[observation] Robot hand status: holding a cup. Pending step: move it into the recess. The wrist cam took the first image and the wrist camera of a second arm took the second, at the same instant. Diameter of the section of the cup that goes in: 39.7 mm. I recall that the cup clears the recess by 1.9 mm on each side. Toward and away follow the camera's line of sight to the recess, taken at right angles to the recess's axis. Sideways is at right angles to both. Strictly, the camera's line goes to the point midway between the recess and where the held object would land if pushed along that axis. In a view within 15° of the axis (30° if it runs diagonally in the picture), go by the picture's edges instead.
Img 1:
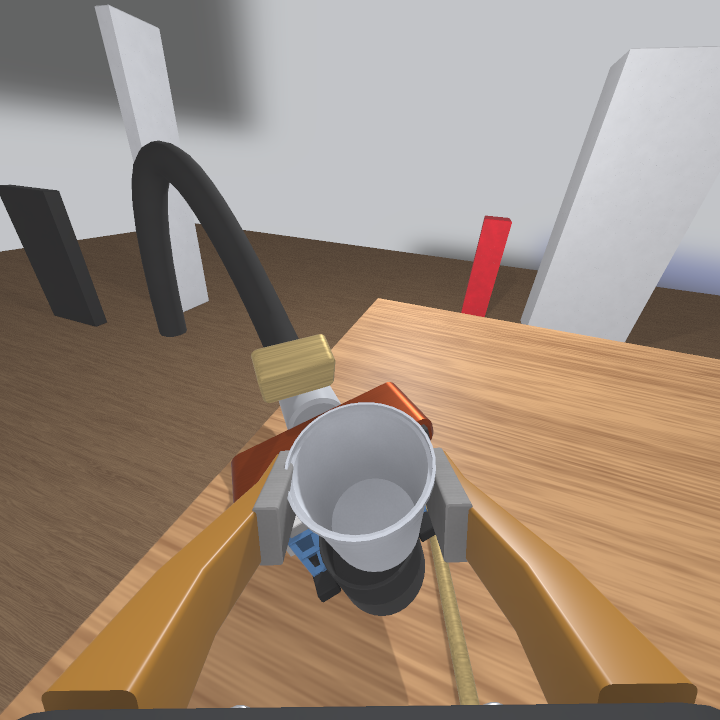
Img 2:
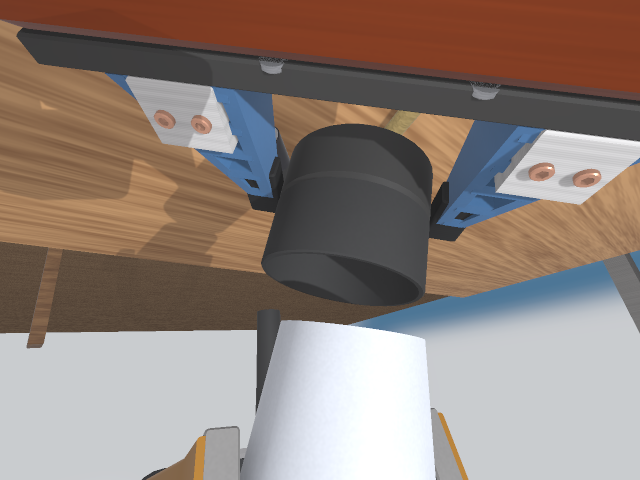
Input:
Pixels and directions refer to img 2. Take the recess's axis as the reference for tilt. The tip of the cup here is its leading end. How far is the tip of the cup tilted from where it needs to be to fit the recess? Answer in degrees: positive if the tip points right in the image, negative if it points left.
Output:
-3°
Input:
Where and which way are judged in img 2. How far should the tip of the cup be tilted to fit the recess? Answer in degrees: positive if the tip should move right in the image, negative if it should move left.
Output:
+3°
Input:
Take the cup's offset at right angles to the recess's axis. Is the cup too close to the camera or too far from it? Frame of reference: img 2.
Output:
Too far
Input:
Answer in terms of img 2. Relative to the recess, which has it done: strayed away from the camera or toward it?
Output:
away
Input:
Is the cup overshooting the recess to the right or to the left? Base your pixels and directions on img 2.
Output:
right
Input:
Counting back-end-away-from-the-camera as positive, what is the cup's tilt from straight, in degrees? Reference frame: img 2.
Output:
5 degrees
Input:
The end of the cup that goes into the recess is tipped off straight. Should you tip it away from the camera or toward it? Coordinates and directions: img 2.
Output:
away
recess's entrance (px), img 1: (366, 530)
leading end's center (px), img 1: (374, 519)
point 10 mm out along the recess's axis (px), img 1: (361, 520)
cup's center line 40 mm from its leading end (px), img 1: (361, 472)
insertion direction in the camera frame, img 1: [0.24, 0.77, 0.60]
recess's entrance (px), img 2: (340, 283)
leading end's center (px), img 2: (350, 331)
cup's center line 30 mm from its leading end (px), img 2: (339, 454)
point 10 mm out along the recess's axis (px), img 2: (333, 318)
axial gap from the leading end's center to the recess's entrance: 12.0 mm
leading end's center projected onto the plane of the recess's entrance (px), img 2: (357, 290)
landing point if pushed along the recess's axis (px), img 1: (379, 531)
